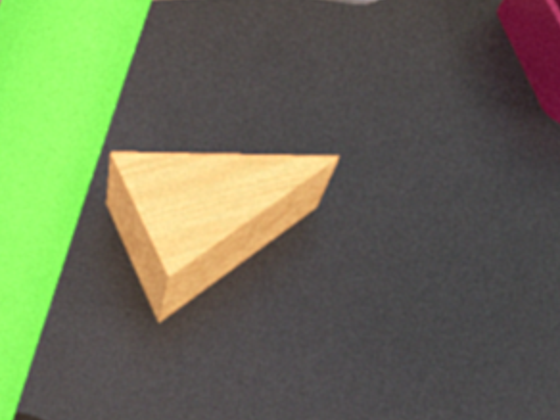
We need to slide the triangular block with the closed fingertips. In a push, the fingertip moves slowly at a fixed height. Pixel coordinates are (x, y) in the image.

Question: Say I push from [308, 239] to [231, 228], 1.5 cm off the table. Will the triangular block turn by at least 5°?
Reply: Yes
